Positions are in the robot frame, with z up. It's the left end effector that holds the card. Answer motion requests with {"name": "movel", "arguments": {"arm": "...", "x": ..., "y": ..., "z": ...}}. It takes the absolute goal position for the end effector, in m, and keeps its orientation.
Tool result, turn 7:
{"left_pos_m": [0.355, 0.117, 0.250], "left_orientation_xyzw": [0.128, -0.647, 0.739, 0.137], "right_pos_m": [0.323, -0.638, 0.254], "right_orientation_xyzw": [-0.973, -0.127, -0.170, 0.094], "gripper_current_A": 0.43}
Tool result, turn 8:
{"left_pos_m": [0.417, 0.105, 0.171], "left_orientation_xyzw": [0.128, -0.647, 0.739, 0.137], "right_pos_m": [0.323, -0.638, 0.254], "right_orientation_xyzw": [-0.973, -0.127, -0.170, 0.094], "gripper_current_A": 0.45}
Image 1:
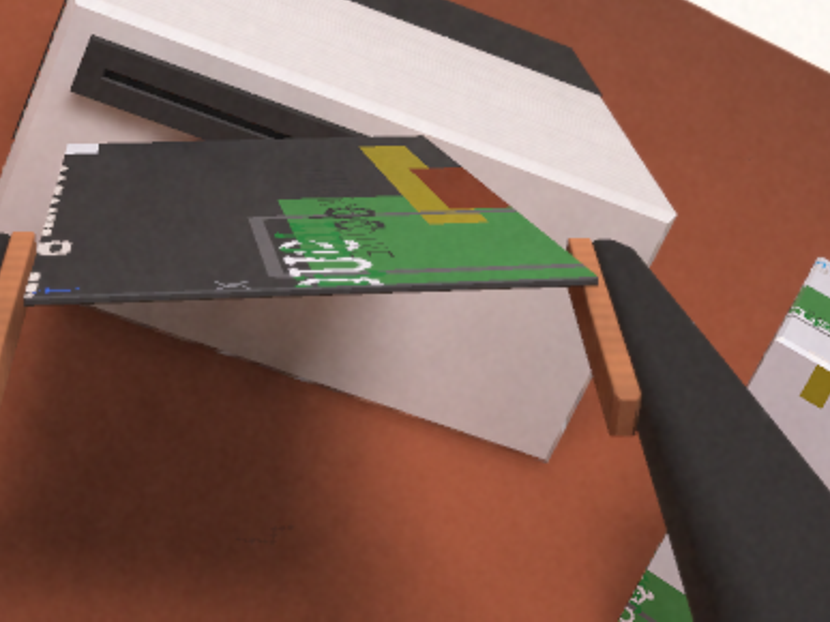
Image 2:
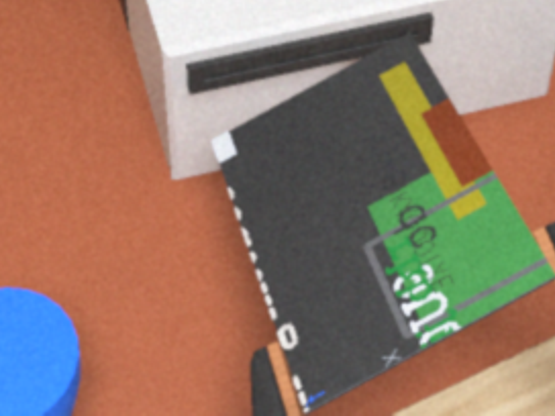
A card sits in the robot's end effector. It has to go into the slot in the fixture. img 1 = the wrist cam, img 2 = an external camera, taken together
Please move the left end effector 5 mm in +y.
{"name": "movel", "arguments": {"arm": "left", "x": 0.417, "y": 0.110, "z": 0.171}}
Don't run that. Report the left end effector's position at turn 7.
[0.355, 0.117, 0.250]
